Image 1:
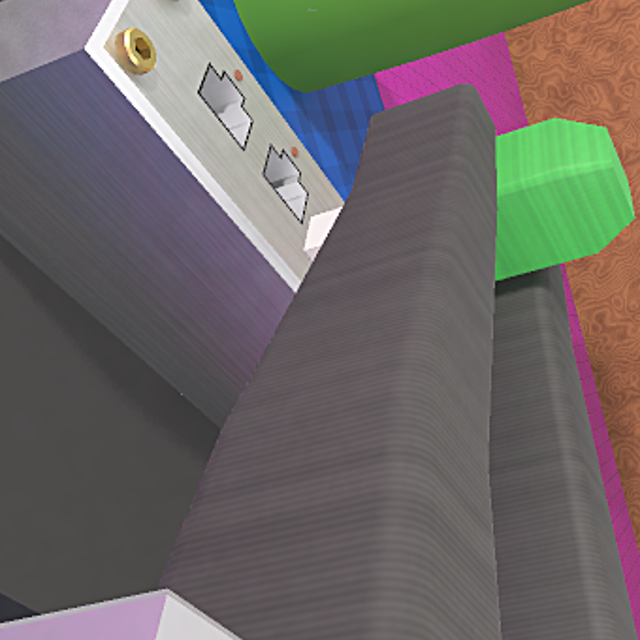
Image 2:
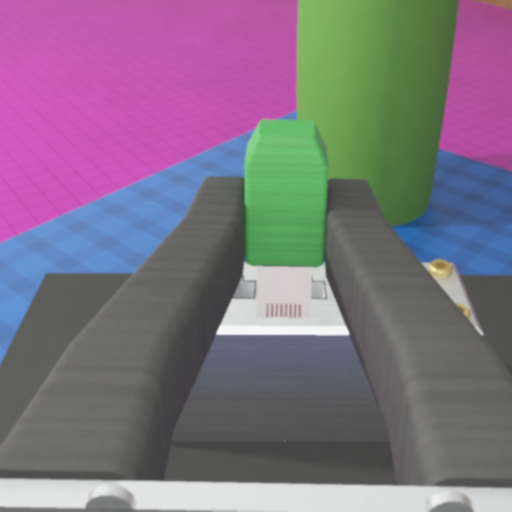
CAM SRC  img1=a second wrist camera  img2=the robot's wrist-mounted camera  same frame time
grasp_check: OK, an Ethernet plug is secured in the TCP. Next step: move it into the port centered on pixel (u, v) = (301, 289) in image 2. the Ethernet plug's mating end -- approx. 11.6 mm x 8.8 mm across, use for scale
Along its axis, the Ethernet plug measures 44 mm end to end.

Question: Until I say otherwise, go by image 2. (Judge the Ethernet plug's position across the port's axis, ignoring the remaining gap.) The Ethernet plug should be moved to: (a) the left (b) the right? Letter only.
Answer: b
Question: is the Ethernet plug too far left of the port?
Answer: yes
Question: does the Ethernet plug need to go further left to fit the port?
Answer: no
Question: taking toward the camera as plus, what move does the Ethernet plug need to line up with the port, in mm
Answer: -27.5 mm
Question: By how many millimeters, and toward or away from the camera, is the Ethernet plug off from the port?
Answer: 27.5 mm toward the camera.
